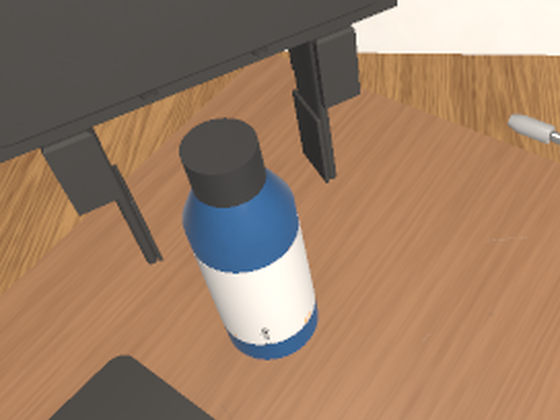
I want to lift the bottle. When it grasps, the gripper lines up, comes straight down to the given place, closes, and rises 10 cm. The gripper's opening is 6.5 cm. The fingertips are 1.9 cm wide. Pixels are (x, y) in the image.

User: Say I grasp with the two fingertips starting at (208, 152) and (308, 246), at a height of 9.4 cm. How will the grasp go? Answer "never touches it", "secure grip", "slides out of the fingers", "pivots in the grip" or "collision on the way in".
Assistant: secure grip
